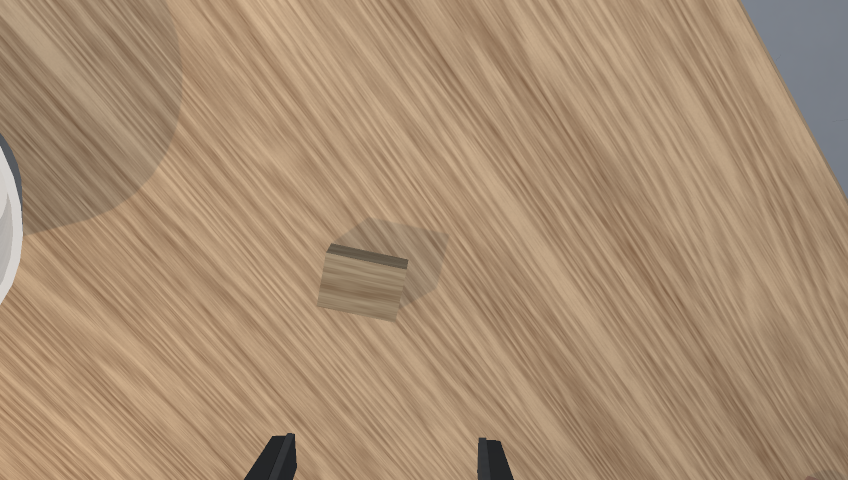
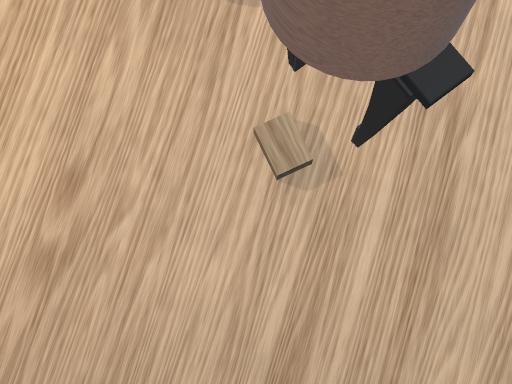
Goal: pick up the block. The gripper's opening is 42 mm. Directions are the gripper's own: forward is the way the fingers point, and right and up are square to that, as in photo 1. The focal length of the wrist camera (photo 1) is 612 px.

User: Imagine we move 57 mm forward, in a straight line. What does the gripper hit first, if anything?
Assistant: Nothing

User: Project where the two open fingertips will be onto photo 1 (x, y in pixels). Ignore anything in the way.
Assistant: (337, 337) and (467, 339)

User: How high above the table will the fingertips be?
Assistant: 71 mm
